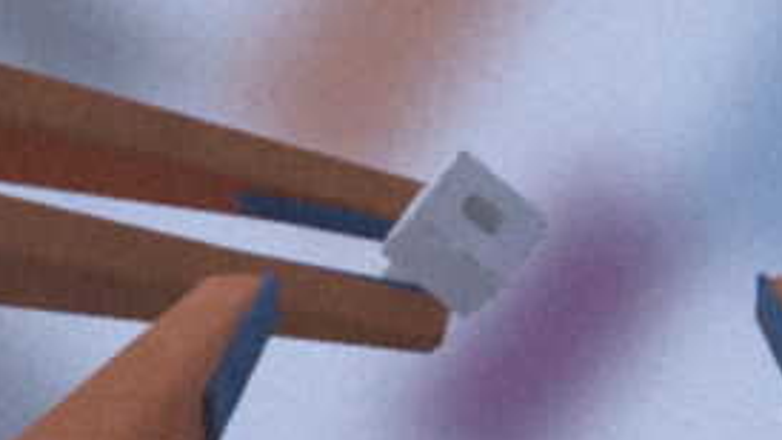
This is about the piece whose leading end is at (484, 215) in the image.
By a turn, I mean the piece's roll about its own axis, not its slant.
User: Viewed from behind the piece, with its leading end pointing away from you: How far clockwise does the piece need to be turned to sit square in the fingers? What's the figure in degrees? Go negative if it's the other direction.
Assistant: 17.8

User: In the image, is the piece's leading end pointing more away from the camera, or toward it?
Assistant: Toward

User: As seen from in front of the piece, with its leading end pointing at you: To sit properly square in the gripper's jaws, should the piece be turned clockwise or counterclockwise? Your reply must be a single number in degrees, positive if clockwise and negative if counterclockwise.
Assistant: -17.8

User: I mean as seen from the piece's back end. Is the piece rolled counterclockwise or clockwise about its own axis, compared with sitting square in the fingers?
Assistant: Counterclockwise

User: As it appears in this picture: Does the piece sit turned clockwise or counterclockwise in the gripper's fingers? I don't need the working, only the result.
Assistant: Clockwise
